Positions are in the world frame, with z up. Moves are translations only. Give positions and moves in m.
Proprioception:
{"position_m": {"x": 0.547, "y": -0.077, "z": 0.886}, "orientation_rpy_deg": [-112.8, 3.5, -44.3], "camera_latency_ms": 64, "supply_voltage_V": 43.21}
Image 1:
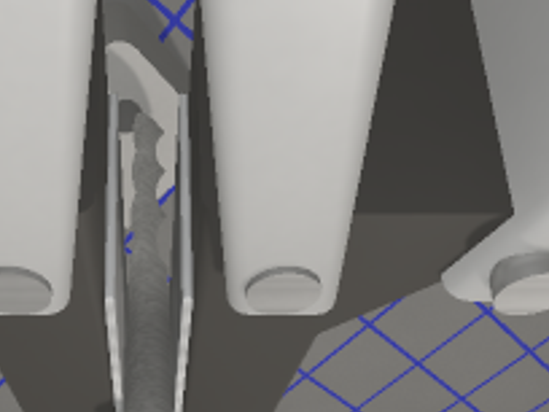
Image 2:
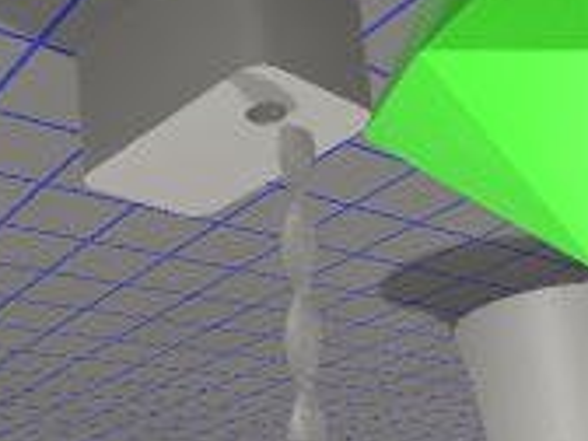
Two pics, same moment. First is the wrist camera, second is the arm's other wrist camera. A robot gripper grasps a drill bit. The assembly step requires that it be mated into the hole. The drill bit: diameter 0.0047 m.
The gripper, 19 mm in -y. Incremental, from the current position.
{"x": 0.000, "y": -0.019, "z": 0.000}
